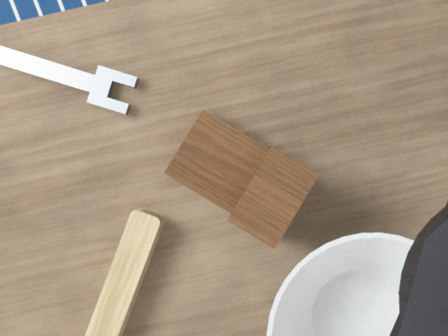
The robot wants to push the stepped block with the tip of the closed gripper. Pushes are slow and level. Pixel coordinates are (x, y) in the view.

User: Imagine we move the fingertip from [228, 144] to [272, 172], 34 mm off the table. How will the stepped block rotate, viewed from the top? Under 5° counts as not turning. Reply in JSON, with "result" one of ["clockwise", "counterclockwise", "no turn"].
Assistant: {"result": "clockwise"}
